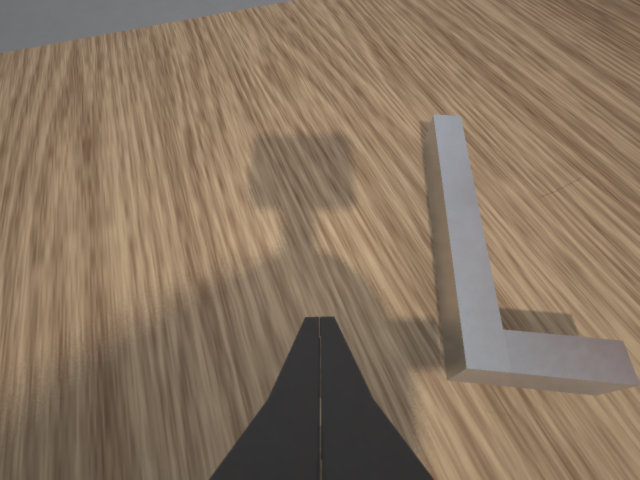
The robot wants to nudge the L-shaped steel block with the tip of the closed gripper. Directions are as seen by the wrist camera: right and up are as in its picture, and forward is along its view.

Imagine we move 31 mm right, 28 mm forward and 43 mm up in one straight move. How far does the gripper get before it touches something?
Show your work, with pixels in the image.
Path of the gripper's tip: (319, 328) to (386, 221)
Height above the table: 17 mm to 17 mm
Nothing is in the way.
Answer: All the way
